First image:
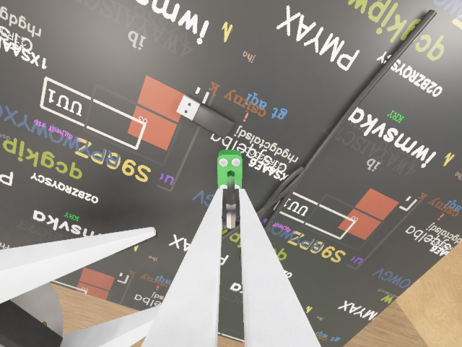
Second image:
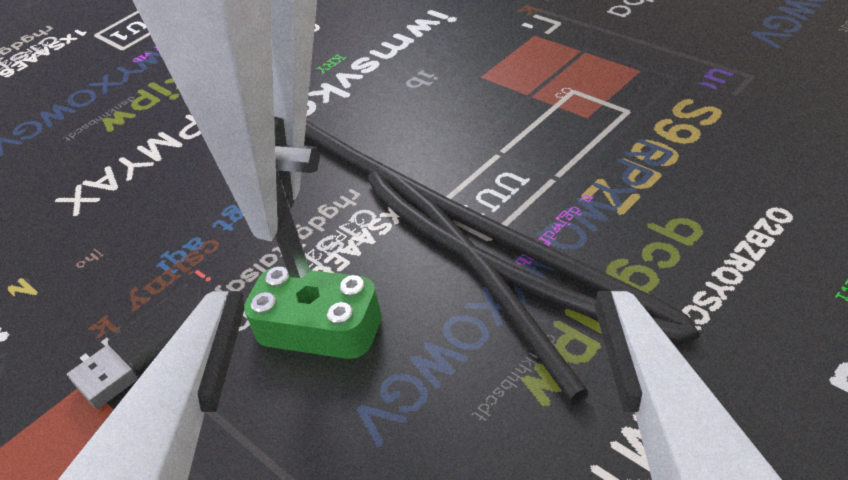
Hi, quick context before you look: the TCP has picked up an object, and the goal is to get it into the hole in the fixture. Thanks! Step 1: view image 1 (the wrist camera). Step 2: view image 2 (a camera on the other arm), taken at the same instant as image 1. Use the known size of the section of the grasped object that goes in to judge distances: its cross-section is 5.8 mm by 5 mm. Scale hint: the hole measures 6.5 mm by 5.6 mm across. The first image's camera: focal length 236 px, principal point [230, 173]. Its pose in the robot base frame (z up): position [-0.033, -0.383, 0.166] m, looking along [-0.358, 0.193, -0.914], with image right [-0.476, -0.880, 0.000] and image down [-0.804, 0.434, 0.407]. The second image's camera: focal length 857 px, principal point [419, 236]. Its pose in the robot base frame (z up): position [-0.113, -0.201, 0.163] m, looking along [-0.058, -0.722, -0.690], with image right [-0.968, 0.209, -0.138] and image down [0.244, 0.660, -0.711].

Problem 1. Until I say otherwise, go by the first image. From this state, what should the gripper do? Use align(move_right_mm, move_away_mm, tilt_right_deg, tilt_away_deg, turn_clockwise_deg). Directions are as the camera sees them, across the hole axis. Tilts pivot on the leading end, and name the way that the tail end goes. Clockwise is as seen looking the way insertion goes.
align(0.0, 0.1, 0, 0, 0)
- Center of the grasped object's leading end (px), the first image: [230, 179]
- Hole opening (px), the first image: [230, 174]
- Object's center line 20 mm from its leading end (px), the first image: [230, 193]
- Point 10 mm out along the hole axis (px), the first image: [230, 180]
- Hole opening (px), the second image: [307, 294]
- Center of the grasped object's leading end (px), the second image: [299, 271]
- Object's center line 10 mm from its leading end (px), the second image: [289, 241]
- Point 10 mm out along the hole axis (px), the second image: [298, 266]
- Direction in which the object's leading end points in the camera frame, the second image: [0.13, 0.71, 0.69]
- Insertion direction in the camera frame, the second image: [0.14, 0.71, 0.69]
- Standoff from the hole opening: 9 mm
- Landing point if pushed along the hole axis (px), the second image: [307, 294]
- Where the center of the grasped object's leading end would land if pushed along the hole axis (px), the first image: [230, 174]
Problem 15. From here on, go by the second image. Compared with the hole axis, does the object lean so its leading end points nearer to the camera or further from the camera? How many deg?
0°
